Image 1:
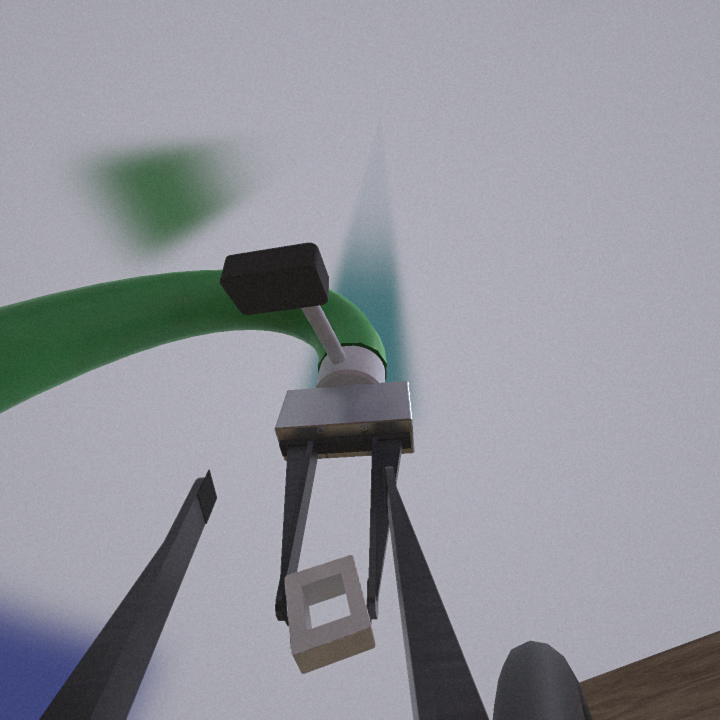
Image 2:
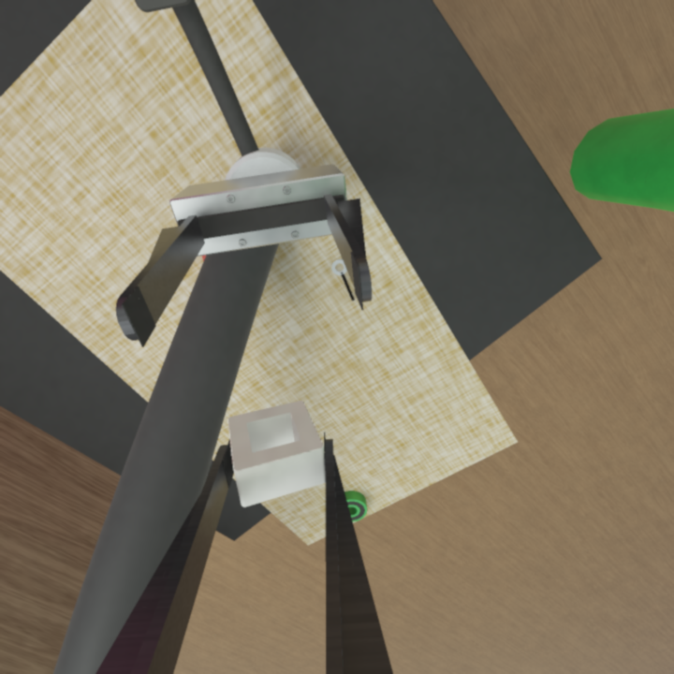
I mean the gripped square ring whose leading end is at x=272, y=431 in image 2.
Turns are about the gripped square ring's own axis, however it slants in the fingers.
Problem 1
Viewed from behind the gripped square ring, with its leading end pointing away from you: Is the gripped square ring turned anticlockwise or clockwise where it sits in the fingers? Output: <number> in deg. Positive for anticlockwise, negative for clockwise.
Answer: -17

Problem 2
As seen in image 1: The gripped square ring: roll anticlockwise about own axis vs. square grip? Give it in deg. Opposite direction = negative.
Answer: 17
